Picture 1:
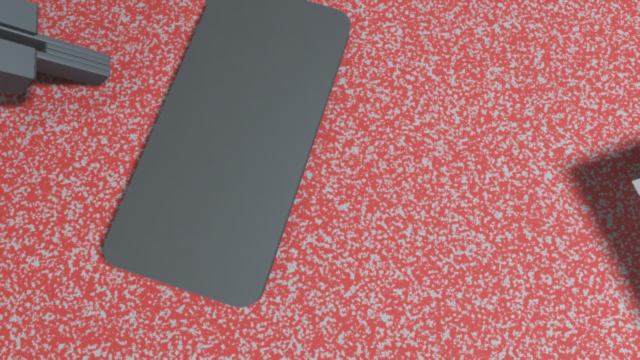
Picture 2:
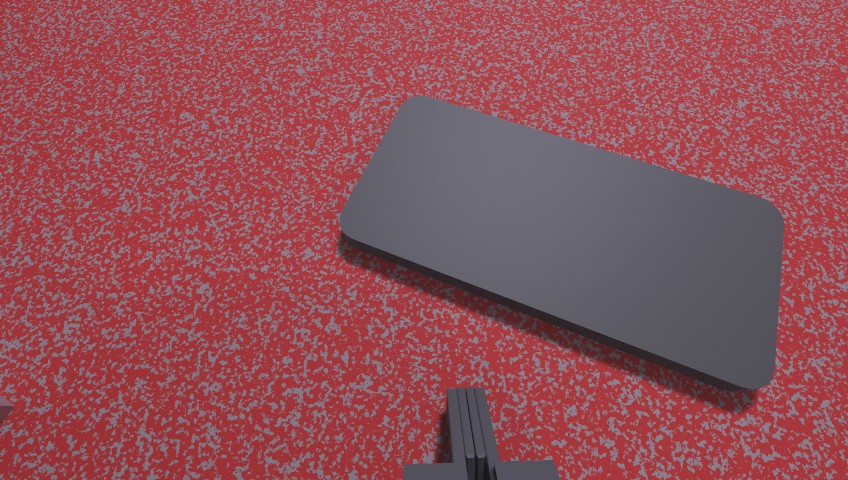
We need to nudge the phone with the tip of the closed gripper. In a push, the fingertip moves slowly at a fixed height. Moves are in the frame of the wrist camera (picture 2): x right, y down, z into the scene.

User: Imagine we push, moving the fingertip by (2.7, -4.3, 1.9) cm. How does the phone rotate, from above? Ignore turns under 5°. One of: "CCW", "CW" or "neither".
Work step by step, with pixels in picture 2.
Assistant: The push goes from (465, 403) to (538, 256).
In picture 2, it goes mostly up.
The center of mass is at (555, 223).
The push's line passes through the center of mass.
Pushing up, through the center of mass, slides it with almost no turn.
Answer: neither

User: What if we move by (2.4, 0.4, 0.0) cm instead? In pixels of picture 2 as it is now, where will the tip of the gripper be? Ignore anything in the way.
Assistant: (547, 416)
